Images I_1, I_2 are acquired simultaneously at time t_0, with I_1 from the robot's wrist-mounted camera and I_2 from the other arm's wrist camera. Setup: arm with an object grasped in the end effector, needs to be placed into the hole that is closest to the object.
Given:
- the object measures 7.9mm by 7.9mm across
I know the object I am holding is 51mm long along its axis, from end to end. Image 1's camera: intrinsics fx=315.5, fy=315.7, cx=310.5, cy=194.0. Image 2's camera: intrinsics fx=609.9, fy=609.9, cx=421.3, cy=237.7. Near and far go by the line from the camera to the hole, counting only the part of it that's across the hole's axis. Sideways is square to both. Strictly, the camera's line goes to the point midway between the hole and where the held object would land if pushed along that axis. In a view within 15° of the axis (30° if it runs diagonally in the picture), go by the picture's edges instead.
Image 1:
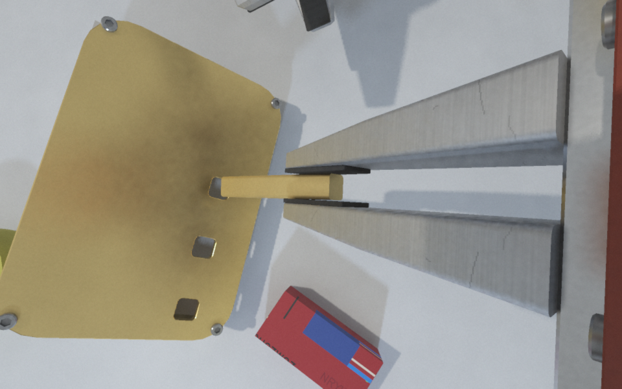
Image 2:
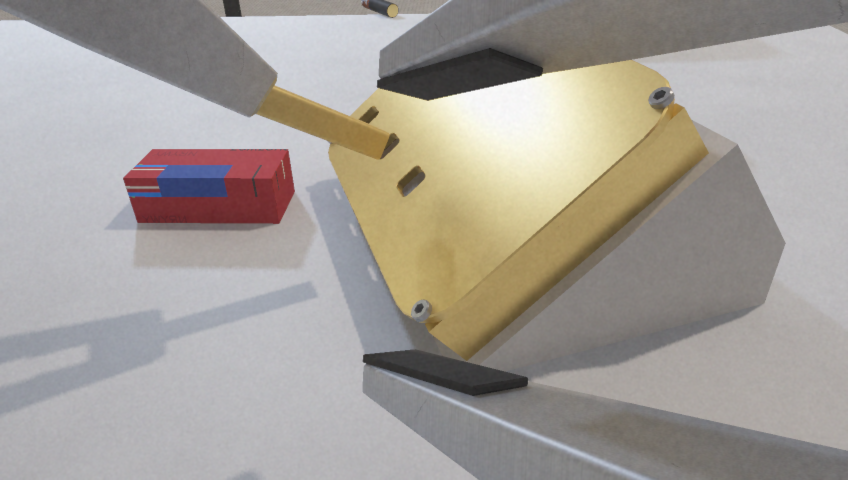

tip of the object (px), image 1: (229, 187)
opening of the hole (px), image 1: (220, 188)
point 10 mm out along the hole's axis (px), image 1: (227, 188)
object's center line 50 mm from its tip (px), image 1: (334, 187)
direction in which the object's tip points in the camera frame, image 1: [-0.80, -0.01, 0.60]
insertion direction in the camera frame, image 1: [-0.54, -0.02, 0.84]
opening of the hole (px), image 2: (410, 180)
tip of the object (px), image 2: (378, 144)
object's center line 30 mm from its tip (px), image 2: (279, 104)
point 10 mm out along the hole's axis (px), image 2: (388, 159)
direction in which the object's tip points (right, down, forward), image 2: [0.79, 0.24, 0.57]
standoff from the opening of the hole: 15.9 mm
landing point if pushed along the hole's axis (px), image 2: (413, 178)
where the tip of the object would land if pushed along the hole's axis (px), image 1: (217, 187)
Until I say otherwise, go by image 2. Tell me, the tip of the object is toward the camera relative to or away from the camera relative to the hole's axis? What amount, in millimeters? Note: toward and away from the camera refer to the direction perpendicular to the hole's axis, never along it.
toward, 0.5 mm
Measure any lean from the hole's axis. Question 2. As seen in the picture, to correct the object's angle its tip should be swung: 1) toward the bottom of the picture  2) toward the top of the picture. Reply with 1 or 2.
1
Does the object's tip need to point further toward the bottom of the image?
Yes
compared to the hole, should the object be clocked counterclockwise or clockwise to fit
clockwise
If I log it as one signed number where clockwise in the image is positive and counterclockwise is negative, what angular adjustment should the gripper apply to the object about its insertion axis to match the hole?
12°
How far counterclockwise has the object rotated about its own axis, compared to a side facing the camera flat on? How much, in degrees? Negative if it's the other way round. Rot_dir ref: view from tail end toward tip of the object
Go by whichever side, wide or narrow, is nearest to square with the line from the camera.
-4
